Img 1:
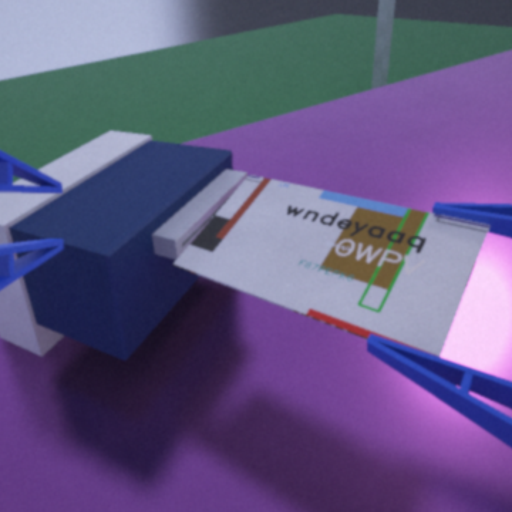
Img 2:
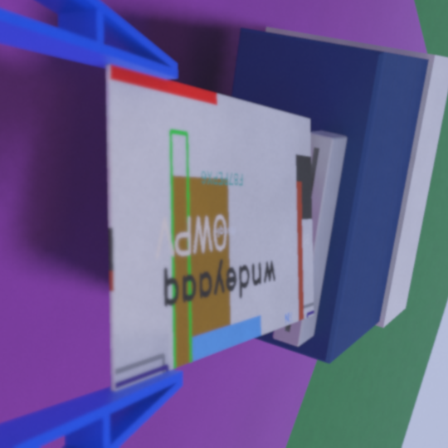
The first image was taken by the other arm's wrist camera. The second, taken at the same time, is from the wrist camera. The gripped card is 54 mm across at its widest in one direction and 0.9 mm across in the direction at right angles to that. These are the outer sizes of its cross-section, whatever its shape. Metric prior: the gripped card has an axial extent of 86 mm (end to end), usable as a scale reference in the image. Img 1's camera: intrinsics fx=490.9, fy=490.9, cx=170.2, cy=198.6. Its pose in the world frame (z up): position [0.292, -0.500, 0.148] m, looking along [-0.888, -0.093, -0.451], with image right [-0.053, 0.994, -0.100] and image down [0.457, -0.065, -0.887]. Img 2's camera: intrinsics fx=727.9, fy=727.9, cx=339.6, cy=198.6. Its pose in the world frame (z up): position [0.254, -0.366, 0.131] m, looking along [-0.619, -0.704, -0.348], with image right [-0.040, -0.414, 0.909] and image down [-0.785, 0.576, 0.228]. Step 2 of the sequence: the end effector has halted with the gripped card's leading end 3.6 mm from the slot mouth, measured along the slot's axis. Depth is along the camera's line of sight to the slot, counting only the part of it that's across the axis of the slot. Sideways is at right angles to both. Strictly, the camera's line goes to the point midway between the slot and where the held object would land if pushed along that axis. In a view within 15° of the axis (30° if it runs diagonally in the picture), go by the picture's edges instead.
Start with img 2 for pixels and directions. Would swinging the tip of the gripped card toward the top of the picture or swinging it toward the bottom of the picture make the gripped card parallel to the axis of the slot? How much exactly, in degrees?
6 deg up

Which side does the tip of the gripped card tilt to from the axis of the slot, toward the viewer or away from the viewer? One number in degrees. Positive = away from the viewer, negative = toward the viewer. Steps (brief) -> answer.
Tip at (310, 216)
50 mm back along its center line: (219, 221)
If it were straight, that would be at (212, 252)
The difference has a component of 16.4 px toward the viewer
At about 3.98 px/mm, that's 16.4 / 3.98 = 4.1 mm
Its rear end leans asin(4.1 / 50) = 5° that way, so its tip points away from the viewer
So: 5

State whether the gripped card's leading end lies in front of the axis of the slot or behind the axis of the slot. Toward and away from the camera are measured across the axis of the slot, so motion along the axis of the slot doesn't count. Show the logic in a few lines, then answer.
Img 2: tip at (310, 216), slot at (301, 242)
Img 1: tip at (214, 216), slot at (216, 211)
Let g be the gap along the axis, d the offset away from img 2's camera, and s the offset downward in img 2
s ≈ -5.6 mm
In img 2 it looks -5.0 mm out along the axis: 0.47 g + 0.88 d + 0.03 s = -5.0
In img 1 it looks -0.6 mm out along the axis: 0.91 g + 0.39 d + 0.18 s = -0.6
Solving: g = 3.6 mm, d = -7.4 mm
So: in front

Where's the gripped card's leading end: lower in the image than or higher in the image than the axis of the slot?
higher

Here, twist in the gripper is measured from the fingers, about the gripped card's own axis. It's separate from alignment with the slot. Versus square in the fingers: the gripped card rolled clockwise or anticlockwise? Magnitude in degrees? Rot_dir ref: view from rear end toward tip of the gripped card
0 deg

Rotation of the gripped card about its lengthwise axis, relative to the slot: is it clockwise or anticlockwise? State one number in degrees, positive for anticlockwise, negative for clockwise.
14

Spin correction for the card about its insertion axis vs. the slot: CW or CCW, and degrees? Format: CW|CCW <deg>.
CW 14
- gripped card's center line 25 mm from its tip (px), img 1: (271, 233)
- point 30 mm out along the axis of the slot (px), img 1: (288, 225)
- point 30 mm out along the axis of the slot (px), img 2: (249, 264)
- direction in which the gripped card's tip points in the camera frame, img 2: [0.35, 0.00, 0.94]
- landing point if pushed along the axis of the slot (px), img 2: (316, 214)
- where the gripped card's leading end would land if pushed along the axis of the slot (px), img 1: (205, 214)

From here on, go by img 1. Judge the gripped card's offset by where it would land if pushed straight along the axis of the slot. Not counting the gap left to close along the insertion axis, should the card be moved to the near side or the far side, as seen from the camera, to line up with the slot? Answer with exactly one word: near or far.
far
